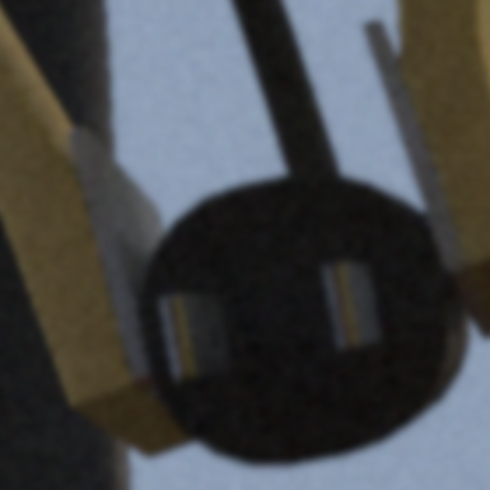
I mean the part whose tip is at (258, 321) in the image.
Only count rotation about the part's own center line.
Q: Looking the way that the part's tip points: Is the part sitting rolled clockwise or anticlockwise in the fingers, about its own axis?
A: Anticlockwise

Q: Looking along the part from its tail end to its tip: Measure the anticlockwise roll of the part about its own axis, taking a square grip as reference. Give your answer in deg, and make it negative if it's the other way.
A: 8

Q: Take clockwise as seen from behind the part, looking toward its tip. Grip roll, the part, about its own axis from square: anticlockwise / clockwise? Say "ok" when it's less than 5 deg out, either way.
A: Anticlockwise

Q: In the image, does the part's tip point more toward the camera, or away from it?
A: Toward
